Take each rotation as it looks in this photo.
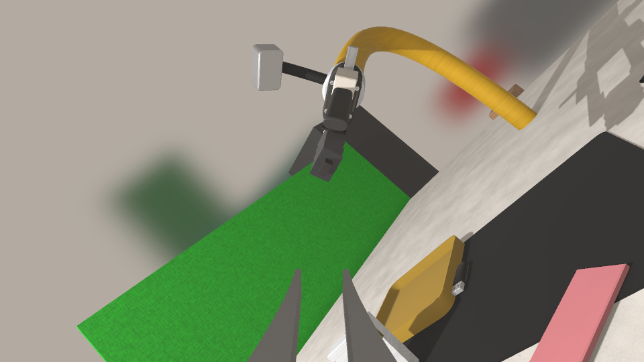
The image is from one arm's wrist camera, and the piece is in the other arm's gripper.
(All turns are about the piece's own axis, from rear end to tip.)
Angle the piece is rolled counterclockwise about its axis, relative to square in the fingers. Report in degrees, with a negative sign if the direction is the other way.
-14
